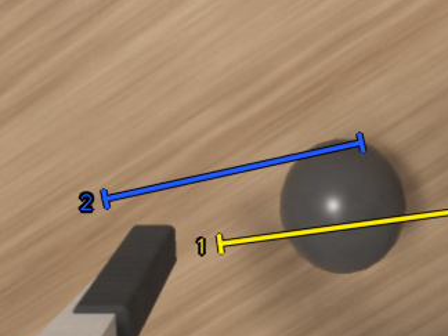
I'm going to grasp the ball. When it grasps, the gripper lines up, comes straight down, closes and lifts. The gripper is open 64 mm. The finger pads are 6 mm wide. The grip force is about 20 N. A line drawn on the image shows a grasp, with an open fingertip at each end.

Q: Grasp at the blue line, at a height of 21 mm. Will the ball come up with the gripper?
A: No.
